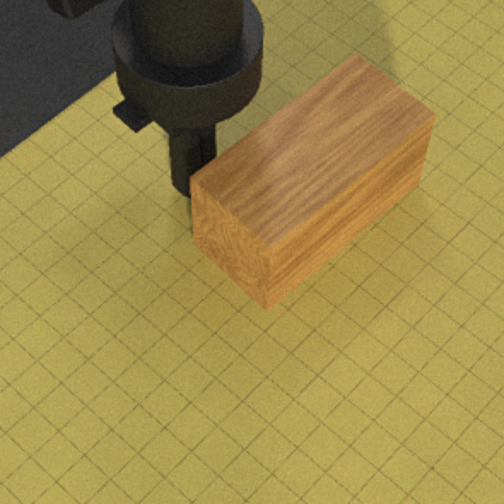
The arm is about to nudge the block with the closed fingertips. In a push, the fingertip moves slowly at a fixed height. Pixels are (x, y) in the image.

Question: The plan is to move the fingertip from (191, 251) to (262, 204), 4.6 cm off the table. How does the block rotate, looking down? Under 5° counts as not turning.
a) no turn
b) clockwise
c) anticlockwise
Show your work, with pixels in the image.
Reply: In the image, it goes mostly right.
The center of mass is at (312, 180). Projected to the push's height, it's at (313, 168).
The push's line passes through the center of mass.
Pushing right, through the center of mass, slides it with almost no turn.
Answer: a
